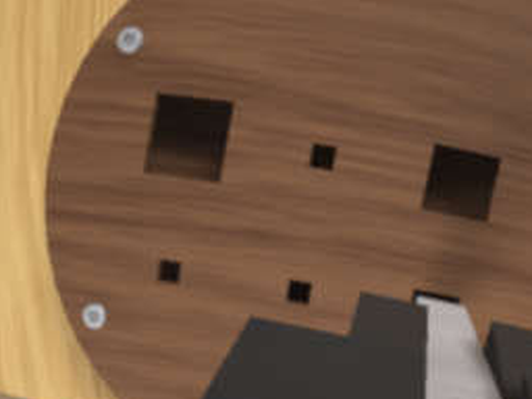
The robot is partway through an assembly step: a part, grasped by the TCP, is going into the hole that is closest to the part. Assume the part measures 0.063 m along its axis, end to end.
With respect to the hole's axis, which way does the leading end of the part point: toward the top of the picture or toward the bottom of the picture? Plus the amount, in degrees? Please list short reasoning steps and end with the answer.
Leading end at (435, 324)
30 mm back along its center line: (443, 370)
If it were straight, that would be at (452, 372)
The difference has a component of 2.1 px toward the top of the picture
At about 6.03 px/mm, that's 2.1 / 6.03 = 0.3 mm
Its rear end leans asin(0.3 / 30) = 1° that way, so its leading end points toward the bottom of the picture
=> 1° down

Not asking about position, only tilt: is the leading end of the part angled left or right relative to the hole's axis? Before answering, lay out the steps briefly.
Leading end at (435, 324)
30 mm back along its center line: (443, 370)
If it were straight, that would be at (452, 372)
The difference has a component of 9.3 px left
At about 6.34 px/mm, that's 9.3 / 6.34 = 1.5 mm
Its rear end leans asin(1.5 / 30) = 3° that way, so its leading end points right
=> Right
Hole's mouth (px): (432, 315)
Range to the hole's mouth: 13.8 cm

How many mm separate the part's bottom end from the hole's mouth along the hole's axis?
Hard to tell from nearly end-on: about 5 to 20 mm. A look from the side would settle it.
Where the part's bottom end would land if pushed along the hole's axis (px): (432, 316)
